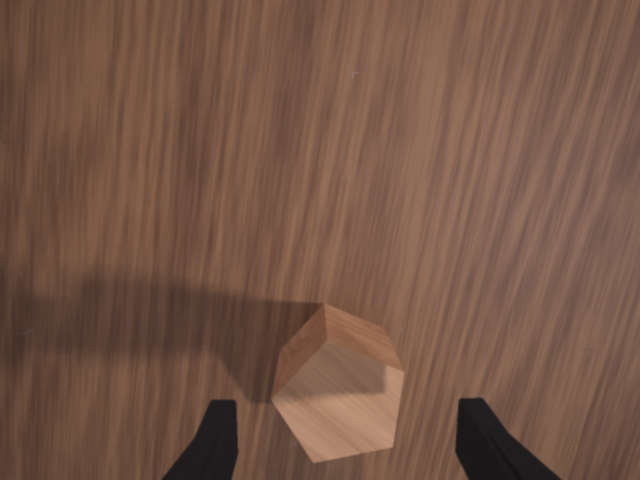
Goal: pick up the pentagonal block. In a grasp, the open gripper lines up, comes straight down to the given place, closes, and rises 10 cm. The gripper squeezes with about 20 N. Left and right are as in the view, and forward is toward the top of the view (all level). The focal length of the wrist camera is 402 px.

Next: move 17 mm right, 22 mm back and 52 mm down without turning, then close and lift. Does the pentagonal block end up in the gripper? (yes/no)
no
